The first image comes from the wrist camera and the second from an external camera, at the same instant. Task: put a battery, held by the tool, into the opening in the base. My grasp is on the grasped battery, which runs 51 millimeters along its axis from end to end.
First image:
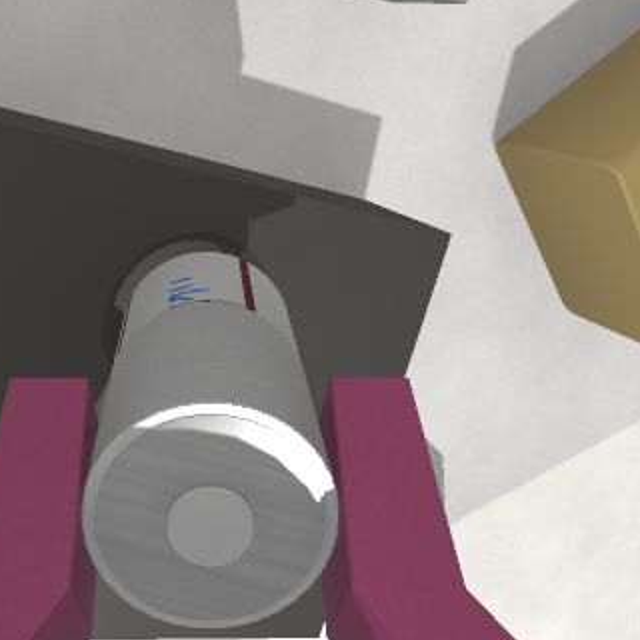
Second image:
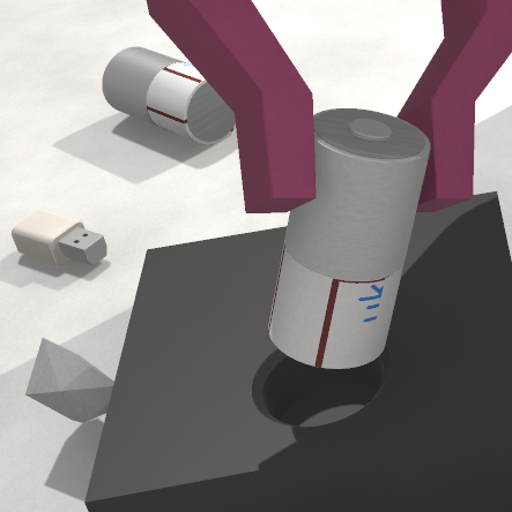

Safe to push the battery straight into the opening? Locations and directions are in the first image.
Not yet. Tilt the battery's back end 22° to the right, pivoting on its tip. Shift the battery 2.8 mm to the right and 3.9 mm toward the bottom of the picture. Then slide it straight in.
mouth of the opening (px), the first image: x=191, y=321
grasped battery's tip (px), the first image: x=206, y=330
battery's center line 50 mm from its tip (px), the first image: x=210, y=521
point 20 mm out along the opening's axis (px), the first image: x=239, y=366
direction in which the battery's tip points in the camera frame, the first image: [0.00, -0.25, 0.97]
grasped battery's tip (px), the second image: x=327, y=335
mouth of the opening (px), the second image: x=321, y=374
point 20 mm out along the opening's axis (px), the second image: x=304, y=307
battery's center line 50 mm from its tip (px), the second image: x=369, y=133
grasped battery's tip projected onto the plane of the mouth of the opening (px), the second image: x=338, y=380
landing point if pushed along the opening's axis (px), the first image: x=176, y=302

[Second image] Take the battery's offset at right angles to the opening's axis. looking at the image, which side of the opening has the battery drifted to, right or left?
right

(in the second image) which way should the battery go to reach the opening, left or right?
left

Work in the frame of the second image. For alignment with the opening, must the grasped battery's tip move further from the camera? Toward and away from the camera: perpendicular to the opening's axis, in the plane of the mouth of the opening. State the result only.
yes
